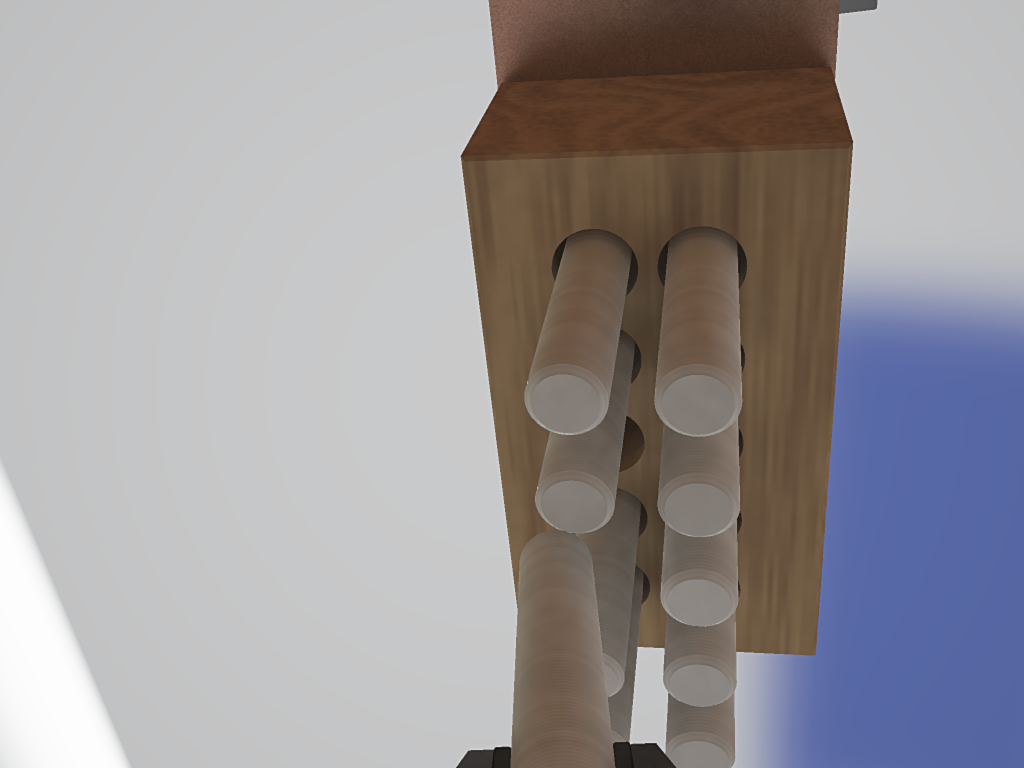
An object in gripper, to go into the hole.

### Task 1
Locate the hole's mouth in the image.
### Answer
(605, 441)
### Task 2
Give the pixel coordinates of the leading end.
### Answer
(555, 561)
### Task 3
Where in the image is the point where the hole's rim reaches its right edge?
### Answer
(644, 448)
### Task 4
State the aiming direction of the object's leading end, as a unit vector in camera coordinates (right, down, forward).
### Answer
[0.03, -0.26, 0.97]
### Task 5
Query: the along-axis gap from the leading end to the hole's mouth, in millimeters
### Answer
32.5
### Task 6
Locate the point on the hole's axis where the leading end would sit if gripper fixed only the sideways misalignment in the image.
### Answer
(586, 563)
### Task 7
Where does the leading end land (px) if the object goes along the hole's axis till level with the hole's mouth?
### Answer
(578, 440)
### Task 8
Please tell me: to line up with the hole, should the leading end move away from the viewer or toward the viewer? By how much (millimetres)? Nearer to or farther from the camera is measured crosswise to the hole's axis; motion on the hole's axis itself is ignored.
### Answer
0.7 mm toward
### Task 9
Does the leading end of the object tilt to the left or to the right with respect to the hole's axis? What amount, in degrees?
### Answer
6 degrees left
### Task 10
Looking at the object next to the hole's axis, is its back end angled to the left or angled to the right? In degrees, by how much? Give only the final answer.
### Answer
6 degrees right
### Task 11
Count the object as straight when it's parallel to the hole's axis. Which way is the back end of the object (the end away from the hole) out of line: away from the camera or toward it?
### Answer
Toward it
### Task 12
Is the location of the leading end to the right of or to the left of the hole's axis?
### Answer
left
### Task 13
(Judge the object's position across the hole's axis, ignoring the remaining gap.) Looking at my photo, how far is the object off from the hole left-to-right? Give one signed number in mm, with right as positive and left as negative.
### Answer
-4.7 mm
